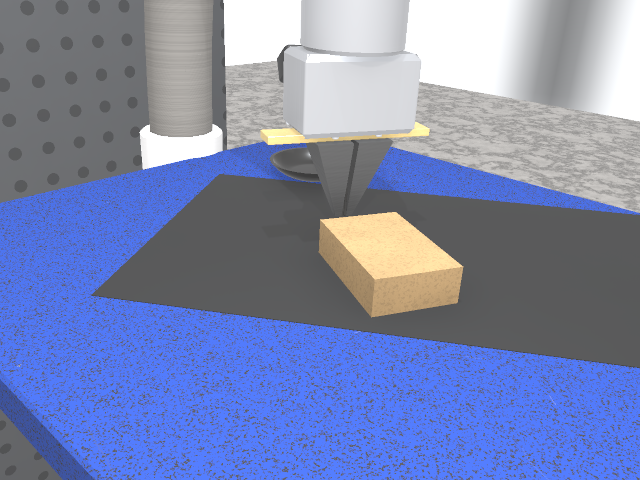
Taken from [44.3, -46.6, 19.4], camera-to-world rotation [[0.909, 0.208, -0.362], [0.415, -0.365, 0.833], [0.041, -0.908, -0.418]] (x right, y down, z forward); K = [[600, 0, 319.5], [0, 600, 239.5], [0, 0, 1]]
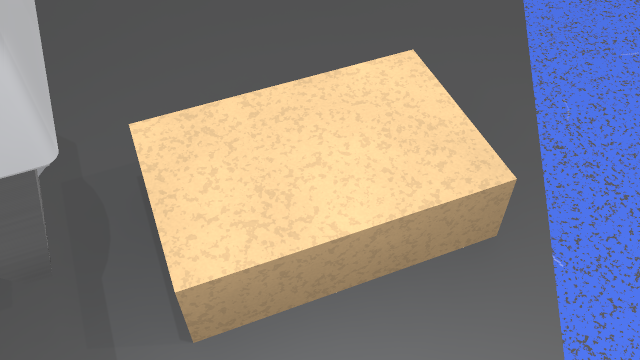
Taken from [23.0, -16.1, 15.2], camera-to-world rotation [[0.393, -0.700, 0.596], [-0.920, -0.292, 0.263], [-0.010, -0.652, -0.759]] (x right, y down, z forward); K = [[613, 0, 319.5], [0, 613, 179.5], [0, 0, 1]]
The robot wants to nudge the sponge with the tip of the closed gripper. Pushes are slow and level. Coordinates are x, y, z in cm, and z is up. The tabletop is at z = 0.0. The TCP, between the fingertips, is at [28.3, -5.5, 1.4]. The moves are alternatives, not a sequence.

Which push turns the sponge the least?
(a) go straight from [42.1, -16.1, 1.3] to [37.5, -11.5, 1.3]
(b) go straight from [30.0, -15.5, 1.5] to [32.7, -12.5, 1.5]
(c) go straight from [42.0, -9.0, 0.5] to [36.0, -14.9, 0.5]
(b)

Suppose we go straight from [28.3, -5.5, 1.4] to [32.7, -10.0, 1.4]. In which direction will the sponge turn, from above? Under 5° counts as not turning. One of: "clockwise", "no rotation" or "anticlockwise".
no rotation

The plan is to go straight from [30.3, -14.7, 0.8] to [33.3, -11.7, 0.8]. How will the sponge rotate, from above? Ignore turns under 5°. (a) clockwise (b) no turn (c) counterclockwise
b

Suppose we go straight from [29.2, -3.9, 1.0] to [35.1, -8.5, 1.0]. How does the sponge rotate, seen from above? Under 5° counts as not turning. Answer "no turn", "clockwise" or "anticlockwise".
clockwise

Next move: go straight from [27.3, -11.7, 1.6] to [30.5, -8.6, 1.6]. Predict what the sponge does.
It slides, and turns clockwise by about 25° (seen from above).

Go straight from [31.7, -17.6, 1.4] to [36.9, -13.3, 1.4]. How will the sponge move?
It slides, and turns counterclockwise by about 40° (seen from above).

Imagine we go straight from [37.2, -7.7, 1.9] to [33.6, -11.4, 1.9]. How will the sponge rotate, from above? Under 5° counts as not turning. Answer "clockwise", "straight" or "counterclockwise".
straight

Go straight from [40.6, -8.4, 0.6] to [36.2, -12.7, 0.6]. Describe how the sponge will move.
It slides, and turns clockwise by about 30° (seen from above).

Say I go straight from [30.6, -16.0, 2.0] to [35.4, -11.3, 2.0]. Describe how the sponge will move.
It slides, and turns counterclockwise by about 25° (seen from above).

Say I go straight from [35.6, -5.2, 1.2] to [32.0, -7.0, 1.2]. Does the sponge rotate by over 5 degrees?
Yes.

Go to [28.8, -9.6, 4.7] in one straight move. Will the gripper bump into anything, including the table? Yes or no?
No

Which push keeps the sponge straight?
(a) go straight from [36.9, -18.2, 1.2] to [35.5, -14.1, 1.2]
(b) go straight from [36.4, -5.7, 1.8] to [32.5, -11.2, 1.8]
(a)

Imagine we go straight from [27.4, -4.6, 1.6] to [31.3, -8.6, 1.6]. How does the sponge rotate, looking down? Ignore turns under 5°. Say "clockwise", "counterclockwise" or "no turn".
no turn

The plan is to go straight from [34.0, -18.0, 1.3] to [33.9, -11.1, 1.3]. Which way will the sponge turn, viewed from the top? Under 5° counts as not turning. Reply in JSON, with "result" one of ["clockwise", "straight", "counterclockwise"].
{"result": "counterclockwise"}
